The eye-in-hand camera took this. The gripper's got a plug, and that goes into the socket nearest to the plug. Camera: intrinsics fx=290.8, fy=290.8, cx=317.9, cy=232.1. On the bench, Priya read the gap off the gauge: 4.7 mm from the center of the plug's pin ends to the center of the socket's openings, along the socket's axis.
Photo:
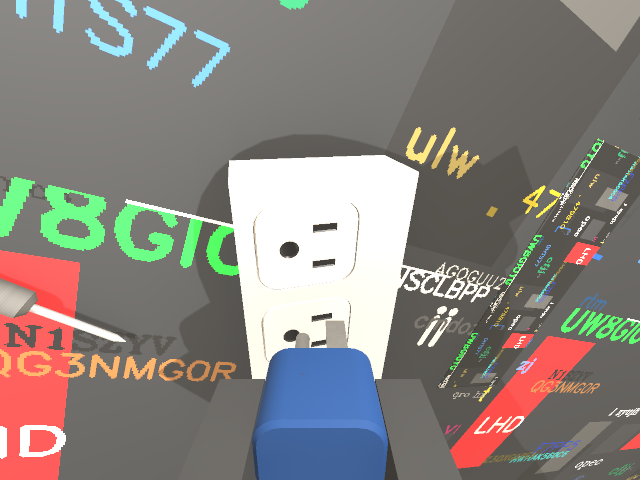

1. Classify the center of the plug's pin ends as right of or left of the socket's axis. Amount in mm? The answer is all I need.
3.6 mm right
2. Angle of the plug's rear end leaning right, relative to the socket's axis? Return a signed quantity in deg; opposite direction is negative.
-12
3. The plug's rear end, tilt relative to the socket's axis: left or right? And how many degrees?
12 deg left
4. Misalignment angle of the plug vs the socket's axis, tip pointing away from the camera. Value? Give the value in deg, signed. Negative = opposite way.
13
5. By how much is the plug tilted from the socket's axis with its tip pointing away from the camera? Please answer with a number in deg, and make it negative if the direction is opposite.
13
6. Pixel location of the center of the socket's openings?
(307, 332)
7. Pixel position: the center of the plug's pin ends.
(319, 337)
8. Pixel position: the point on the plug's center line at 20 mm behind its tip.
(319, 383)
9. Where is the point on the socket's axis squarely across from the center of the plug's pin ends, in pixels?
(310, 342)
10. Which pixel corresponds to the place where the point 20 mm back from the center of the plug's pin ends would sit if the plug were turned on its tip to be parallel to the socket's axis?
(337, 390)
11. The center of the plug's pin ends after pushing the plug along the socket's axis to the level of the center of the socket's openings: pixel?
(316, 327)
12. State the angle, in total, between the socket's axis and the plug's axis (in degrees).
18
